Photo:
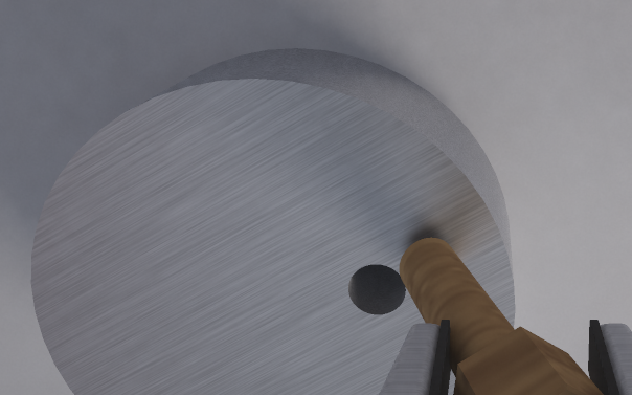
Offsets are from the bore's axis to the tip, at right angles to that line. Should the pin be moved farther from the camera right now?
Yes

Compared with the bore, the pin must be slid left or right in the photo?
Left

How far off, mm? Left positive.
-9.1 mm

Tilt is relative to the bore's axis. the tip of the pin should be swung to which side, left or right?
right

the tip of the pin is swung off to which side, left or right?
left

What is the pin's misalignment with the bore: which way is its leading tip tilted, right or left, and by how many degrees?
Left, 20 degrees

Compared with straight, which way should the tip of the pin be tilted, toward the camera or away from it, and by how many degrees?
Toward the camera, 7°
